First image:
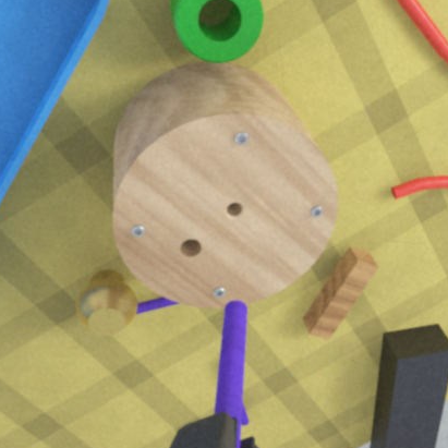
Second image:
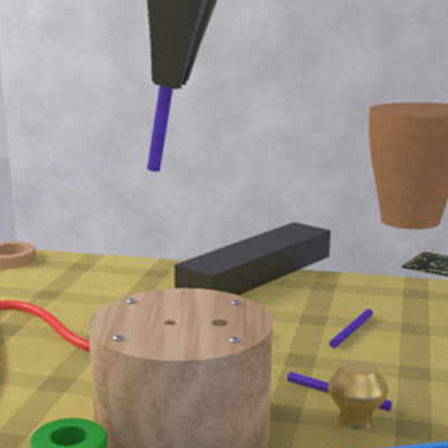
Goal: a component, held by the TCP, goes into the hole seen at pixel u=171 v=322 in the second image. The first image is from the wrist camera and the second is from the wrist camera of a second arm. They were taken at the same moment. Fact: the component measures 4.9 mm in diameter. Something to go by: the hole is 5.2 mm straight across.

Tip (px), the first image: (236, 308)
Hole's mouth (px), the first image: (234, 210)
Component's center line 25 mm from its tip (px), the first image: (228, 405)
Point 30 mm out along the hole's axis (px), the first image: (251, 264)
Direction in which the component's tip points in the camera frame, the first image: [0.02, -0.54, 0.84]
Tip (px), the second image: (153, 169)
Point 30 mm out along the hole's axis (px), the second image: (169, 252)
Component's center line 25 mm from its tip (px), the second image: (164, 100)
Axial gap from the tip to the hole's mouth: 67 mm
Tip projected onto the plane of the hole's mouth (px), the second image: (158, 342)
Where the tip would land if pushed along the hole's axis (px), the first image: (199, 166)
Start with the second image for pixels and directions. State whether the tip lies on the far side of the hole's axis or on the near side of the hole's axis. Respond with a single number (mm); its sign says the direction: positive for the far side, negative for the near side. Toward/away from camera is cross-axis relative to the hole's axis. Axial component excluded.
-20
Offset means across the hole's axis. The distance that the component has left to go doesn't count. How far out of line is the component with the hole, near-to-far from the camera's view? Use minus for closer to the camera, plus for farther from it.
-20 mm
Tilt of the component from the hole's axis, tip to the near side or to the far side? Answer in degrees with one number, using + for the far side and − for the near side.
8.2
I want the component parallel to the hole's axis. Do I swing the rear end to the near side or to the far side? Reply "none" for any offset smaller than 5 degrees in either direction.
Far side
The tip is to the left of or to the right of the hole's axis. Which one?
Left
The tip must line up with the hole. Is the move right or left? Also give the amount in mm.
Right, 5 mm
